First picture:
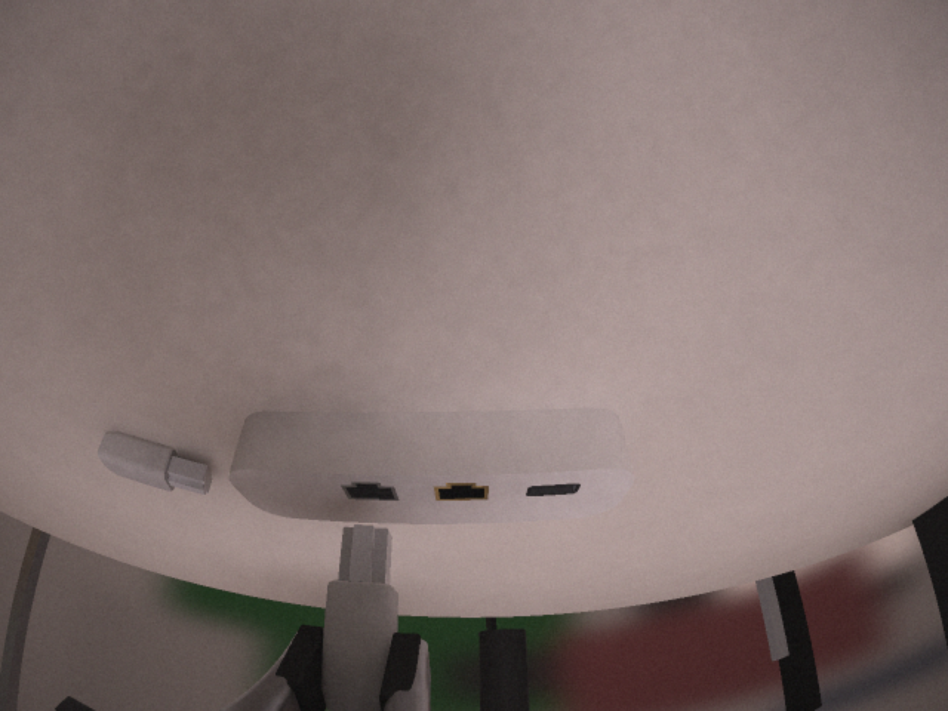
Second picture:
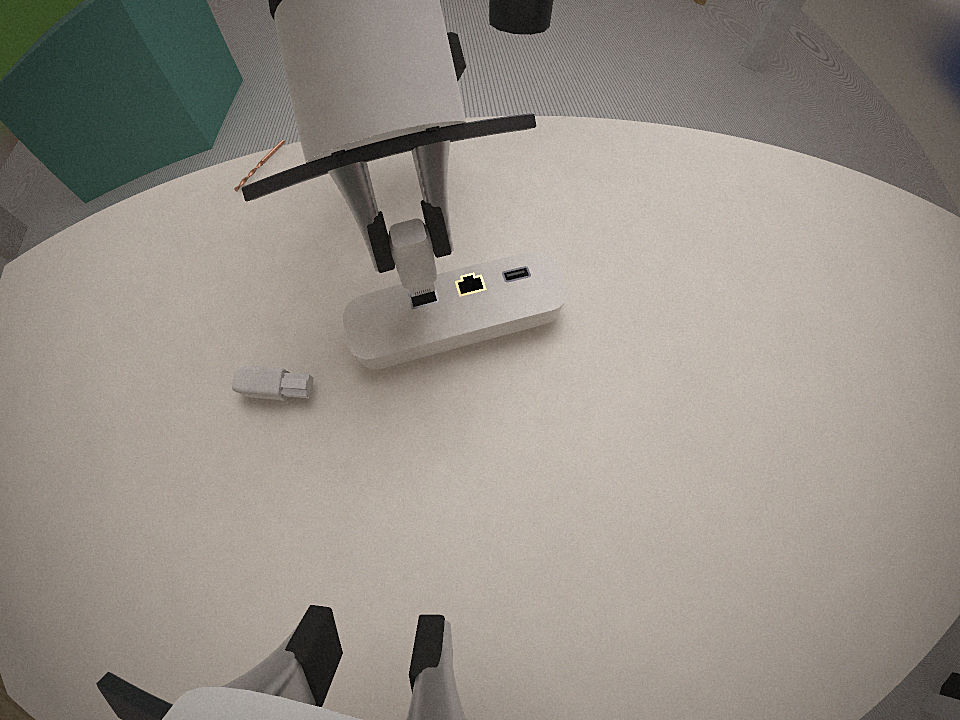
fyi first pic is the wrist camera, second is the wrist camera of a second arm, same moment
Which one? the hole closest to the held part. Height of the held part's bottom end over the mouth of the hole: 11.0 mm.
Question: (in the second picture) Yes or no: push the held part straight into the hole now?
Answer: Yes. It's lined up and straight, so guide it straight in.
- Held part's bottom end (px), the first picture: [368, 531]
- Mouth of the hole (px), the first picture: [370, 493]
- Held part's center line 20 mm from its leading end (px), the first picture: [362, 606]
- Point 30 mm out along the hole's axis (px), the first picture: [361, 602]
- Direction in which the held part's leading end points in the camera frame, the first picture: [-0.03, -0.74, 0.67]
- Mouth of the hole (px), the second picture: [423, 297]
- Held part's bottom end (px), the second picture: [421, 288]
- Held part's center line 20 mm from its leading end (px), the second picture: [416, 267]
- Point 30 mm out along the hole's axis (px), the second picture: [415, 268]
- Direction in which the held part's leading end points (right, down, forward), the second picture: [-0.02, 0.28, 0.96]
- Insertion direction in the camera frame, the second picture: [-0.02, 0.28, 0.96]
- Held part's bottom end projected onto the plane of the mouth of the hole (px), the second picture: [424, 298]
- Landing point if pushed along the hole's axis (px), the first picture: [371, 493]
